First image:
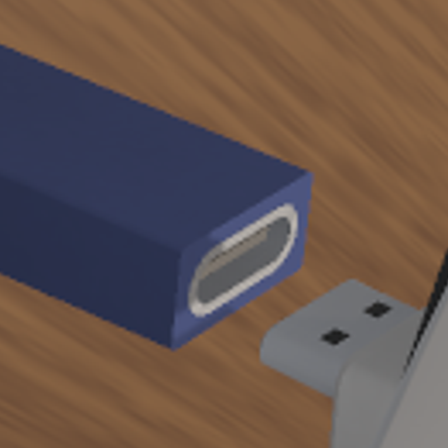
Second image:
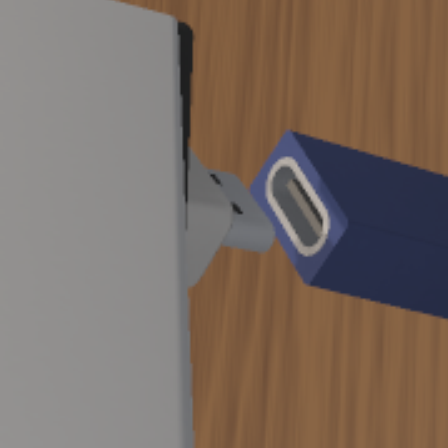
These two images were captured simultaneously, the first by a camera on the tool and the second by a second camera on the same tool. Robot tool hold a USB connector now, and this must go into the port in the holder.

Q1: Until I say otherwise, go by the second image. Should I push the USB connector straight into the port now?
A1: No. Tilt the USB connector's rear end 3 degrees toward the top of the picture and 3 degrees further from the camera, pivoting on its tip. Turn it 2 degrees clockwise, as seen from its rear end. Shift the USB connector 1.5 mm toward the top of the picture and 2.5 mm further from the camera. Then slide it straight in.
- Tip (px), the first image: (306, 319)
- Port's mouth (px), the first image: (244, 259)
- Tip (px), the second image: (249, 213)
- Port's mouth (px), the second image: (297, 205)
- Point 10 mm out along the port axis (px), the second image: (197, 179)
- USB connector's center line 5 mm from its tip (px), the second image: (199, 203)
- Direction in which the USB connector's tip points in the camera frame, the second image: [0.76, 0.27, 0.59]
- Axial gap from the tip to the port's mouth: 6.3 mm
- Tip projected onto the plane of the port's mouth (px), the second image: (311, 229)
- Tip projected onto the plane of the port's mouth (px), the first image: (212, 279)
